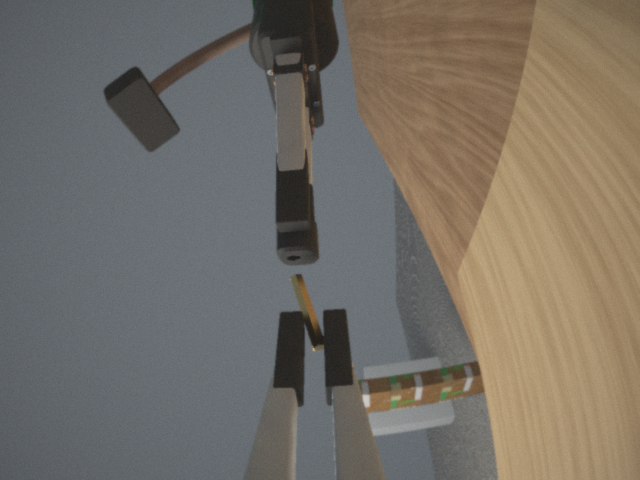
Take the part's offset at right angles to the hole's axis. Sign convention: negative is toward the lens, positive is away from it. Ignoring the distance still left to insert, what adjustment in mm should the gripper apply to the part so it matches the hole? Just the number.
-6.5

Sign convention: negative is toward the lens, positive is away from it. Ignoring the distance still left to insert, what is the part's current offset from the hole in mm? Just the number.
6.5

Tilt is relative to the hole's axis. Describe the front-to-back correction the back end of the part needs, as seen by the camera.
Leaning away from the camera

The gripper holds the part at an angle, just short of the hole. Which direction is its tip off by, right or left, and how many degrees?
Left, 14 degrees

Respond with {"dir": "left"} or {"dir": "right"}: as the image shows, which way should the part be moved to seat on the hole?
{"dir": "left"}
